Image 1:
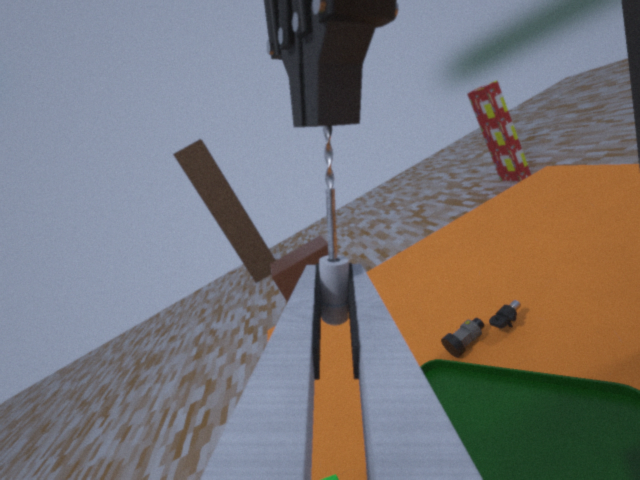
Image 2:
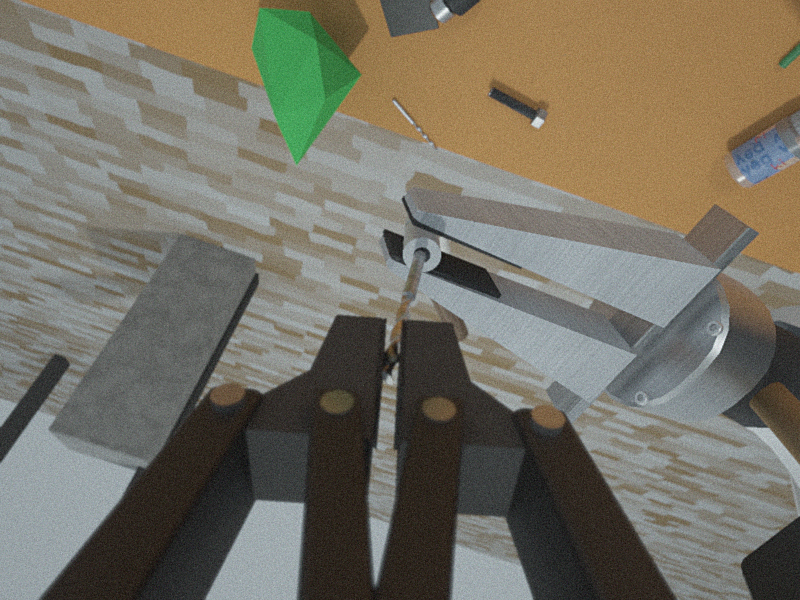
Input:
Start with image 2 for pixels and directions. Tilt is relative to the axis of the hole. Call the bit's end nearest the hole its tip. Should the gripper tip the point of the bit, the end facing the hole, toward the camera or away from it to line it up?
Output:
Toward the camera

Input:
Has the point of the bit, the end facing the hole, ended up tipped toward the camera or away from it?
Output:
Away from it

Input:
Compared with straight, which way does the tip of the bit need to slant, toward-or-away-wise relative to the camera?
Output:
Toward the camera

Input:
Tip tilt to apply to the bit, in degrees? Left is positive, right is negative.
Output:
+6°
